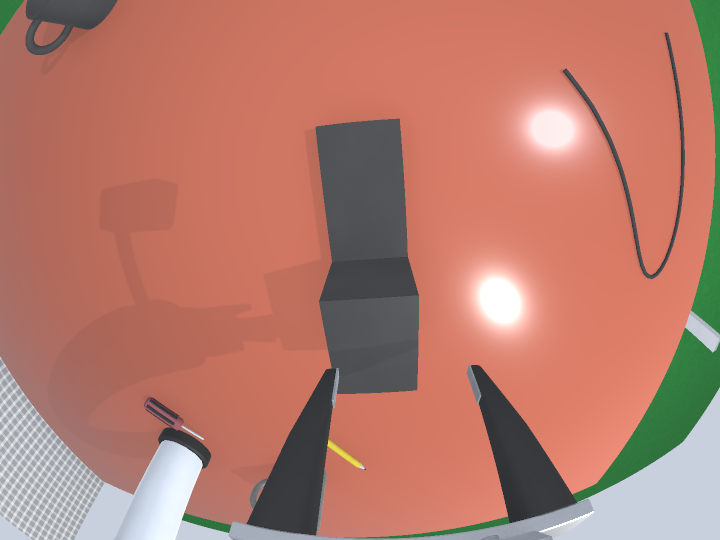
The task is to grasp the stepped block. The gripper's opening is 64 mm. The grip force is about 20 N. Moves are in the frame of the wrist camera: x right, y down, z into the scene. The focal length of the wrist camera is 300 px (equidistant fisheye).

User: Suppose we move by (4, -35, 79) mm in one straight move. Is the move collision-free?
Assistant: No.

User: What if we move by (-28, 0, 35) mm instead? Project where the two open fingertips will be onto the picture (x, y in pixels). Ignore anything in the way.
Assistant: (297, 351) and (402, 352)

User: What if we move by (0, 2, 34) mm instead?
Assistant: (342, 357) and (448, 355)

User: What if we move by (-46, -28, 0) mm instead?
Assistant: (246, 313) and (376, 315)

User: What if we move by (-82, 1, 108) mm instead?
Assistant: (255, 328) and (326, 330)
